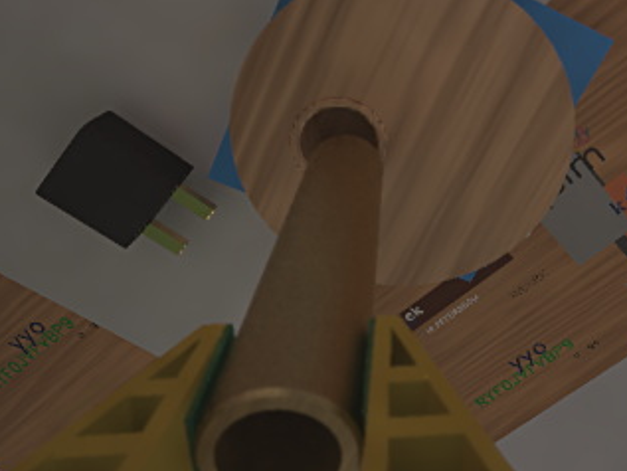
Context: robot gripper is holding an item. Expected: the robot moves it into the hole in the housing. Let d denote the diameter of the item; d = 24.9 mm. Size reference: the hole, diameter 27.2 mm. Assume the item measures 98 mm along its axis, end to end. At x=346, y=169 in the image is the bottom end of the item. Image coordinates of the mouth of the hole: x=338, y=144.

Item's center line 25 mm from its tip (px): x=337, y=207
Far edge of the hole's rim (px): x=327, y=178
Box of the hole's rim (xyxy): [299, 107, 377, 179]
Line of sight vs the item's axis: 26°
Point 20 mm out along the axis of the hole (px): x=329, y=169
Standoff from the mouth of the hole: 9.7 mm
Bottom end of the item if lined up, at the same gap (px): x=334, y=156
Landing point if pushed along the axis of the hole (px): x=349, y=157
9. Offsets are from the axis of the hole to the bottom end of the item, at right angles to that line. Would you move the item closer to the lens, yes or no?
Yes
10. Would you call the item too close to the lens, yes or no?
No
